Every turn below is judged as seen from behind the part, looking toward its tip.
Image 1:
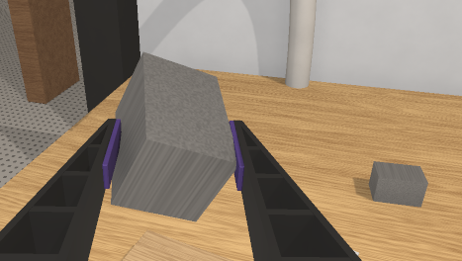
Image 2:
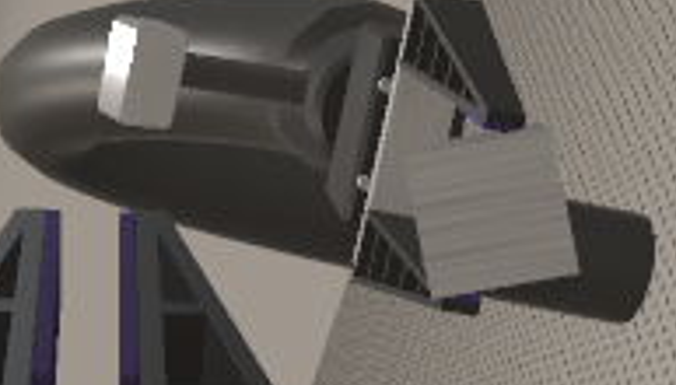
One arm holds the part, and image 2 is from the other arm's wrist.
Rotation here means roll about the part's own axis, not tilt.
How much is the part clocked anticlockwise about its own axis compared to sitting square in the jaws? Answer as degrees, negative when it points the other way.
-24.0
